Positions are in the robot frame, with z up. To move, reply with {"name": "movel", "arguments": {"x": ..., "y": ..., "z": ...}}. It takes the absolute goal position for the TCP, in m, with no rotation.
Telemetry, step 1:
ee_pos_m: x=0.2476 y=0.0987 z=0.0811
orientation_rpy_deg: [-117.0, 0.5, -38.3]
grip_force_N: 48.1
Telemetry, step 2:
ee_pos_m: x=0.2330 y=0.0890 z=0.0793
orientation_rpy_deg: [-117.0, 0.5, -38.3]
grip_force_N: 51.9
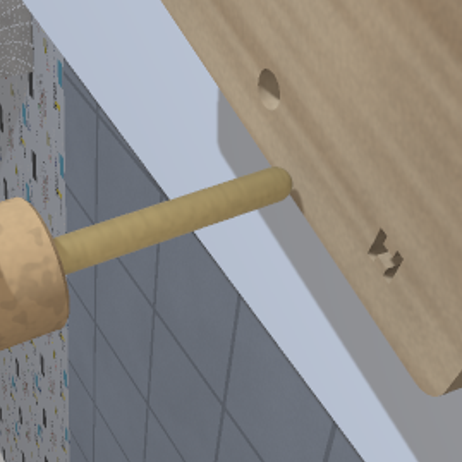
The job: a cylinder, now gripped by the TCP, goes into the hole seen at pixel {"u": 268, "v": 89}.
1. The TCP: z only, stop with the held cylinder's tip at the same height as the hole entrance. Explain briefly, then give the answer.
Now at x=0.2330 y=0.0890 z=0.0793
Move by x=0.0000 y=0.0000 z=-0.0010
x: 0.2330 + 0.0000 = 0.2330
y: 0.0890 + 0.0000 = 0.0890
z: 0.0793 - 0.0010 = 0.0783
So: {"name": "movel", "arguments": {"x": 0.2330, "y": 0.0890, "z": 0.0783}}
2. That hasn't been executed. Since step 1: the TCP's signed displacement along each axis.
x=-0.0146 y=-0.0097 z=-0.0018
